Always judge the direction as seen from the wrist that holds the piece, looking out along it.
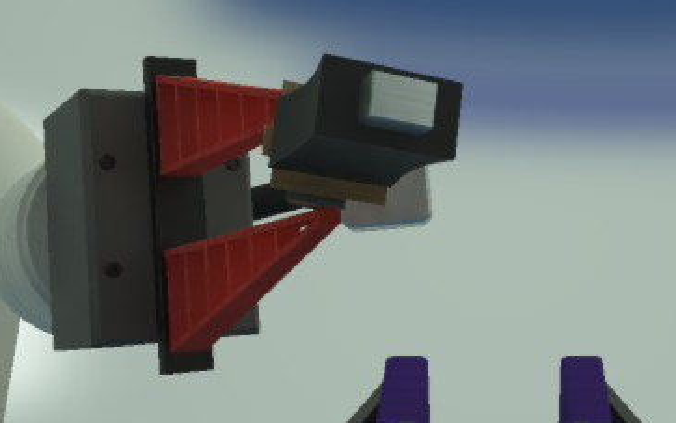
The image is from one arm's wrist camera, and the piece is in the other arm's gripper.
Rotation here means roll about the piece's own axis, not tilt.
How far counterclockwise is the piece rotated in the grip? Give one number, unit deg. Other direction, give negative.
+11
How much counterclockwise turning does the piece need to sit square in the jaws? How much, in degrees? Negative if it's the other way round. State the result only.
-11
